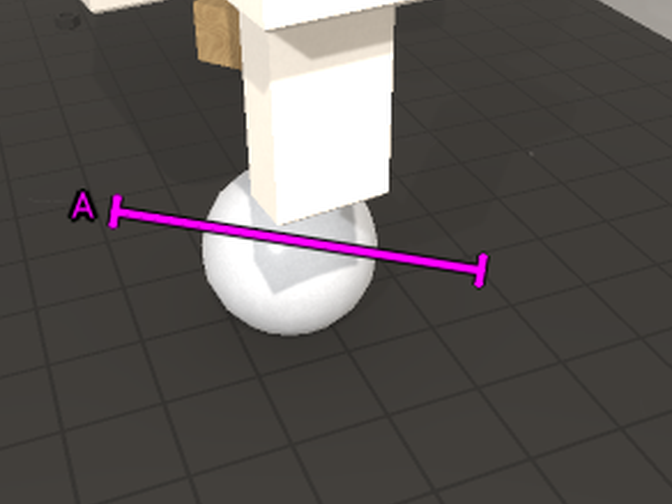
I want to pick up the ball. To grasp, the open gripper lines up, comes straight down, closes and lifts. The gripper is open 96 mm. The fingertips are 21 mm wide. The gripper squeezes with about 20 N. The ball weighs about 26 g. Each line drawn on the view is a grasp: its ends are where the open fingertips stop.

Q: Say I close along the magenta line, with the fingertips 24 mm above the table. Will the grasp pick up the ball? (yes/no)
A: yes
